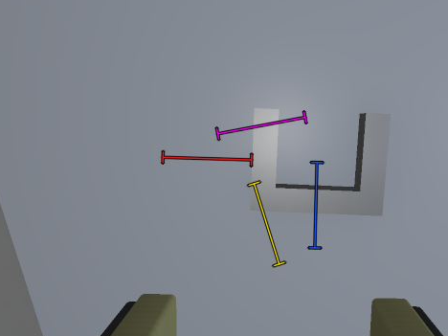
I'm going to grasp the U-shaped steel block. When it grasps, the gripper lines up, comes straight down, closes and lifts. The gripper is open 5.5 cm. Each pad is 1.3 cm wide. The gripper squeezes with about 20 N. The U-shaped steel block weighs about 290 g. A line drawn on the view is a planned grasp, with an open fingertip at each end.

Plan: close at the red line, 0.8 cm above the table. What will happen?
A finger hits the U-shaped steel block on the way in.
